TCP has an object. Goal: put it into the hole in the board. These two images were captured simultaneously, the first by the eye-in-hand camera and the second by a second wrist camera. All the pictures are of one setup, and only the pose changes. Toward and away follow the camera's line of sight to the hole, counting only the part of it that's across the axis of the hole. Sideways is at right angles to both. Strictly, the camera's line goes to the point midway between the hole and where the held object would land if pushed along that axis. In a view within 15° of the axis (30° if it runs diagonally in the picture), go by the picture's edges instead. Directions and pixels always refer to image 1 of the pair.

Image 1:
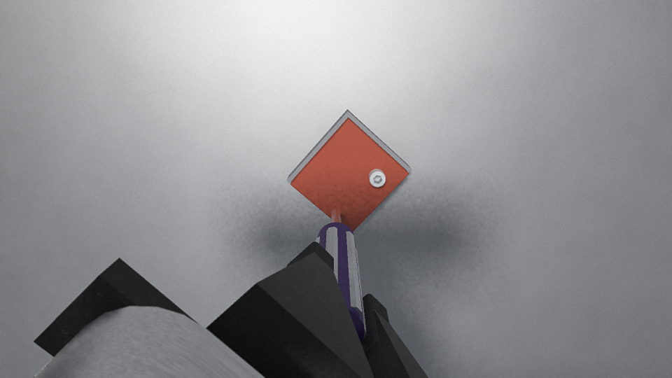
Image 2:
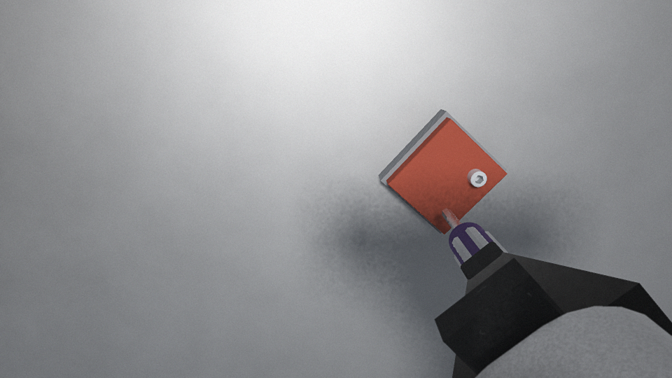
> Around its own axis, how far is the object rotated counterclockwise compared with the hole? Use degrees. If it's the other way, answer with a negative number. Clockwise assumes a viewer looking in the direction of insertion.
-14.0
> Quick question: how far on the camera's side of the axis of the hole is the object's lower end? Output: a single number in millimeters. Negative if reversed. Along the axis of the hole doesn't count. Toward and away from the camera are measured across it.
-6.7
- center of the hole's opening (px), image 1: x=377, y=179
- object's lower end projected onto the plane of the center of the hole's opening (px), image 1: x=336, y=199
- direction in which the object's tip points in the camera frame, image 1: [0.00, -0.28, 0.96]

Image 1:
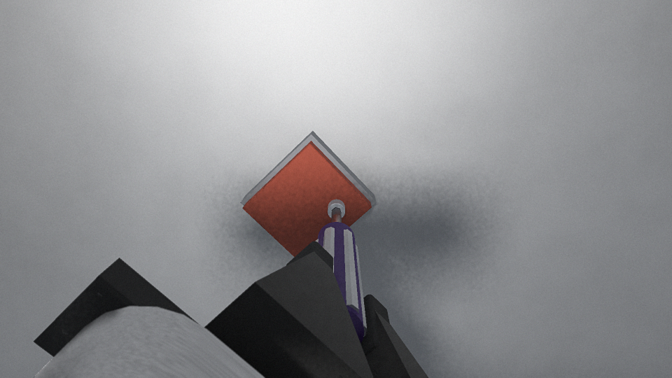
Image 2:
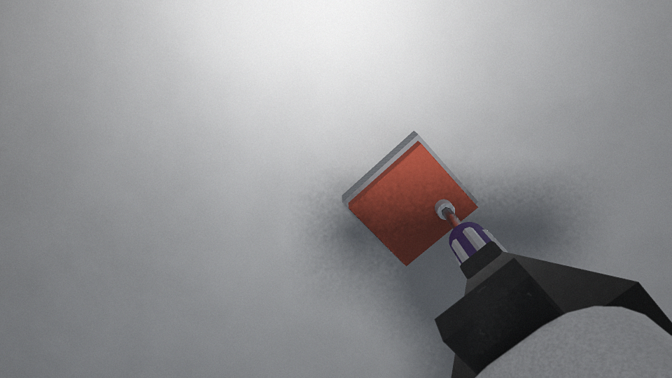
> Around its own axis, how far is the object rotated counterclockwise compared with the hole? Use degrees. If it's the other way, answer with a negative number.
0.0
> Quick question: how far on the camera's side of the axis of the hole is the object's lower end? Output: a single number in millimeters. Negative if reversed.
0.0
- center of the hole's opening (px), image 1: x=336, y=211
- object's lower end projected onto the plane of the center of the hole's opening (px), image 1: x=336, y=211
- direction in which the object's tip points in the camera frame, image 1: [0.00, -0.29, 0.96]

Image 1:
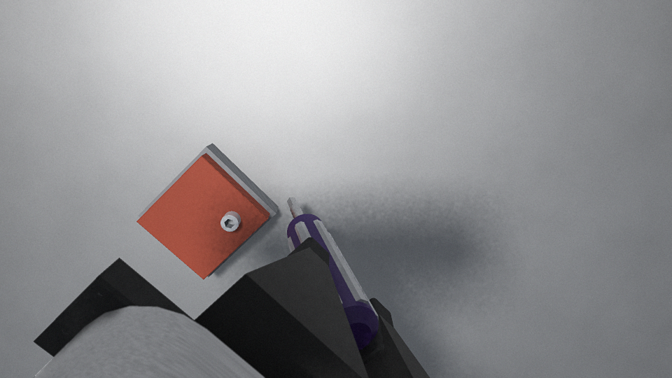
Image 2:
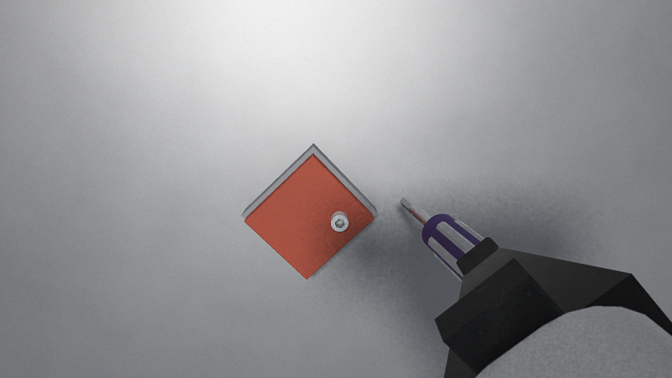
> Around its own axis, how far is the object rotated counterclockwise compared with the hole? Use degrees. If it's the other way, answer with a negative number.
+10.6
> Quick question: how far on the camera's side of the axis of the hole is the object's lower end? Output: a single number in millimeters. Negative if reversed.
+23.8
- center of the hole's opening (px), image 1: x=229, y=223
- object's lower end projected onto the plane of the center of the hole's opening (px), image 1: x=292, y=199
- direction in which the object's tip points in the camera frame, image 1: [-0.26, -0.34, 0.90]

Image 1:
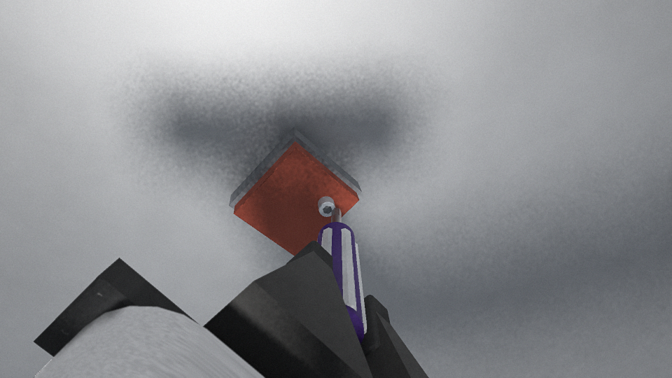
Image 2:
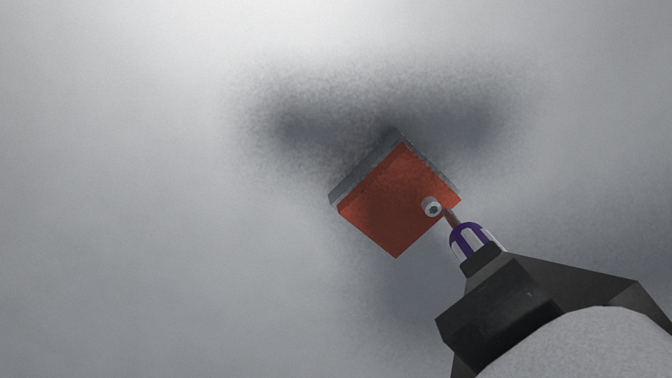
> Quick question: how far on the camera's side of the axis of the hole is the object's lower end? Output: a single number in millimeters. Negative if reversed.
+2.0
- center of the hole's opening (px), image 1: x=327, y=209
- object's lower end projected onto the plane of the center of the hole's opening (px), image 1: x=334, y=204
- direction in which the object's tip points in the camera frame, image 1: [0.00, -0.29, 0.96]

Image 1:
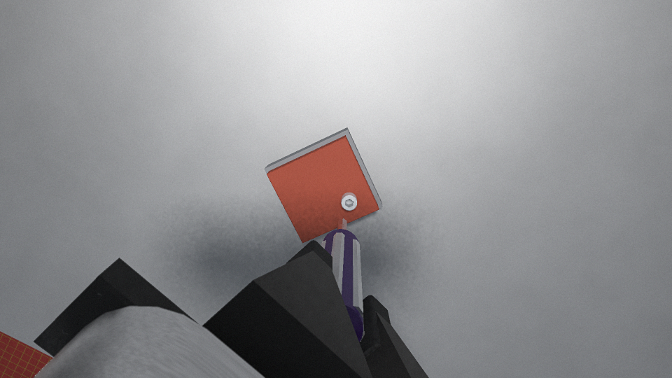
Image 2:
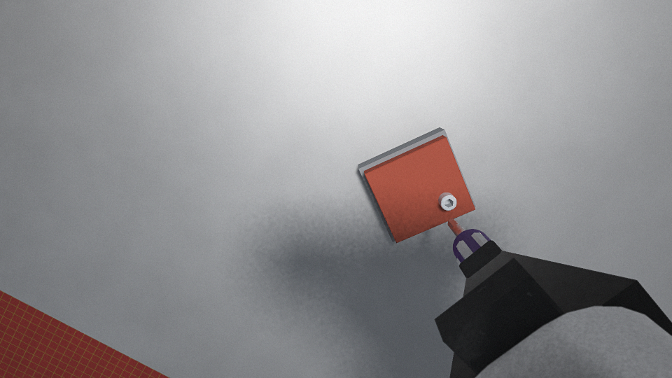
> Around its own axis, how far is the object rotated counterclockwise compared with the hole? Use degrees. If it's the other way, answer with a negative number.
+0.5
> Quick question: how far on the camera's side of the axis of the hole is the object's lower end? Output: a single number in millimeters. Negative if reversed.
-3.6
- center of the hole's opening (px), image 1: x=349, y=203
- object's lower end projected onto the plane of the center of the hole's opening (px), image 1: x=342, y=209
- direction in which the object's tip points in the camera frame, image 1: [0.03, -0.22, 0.97]
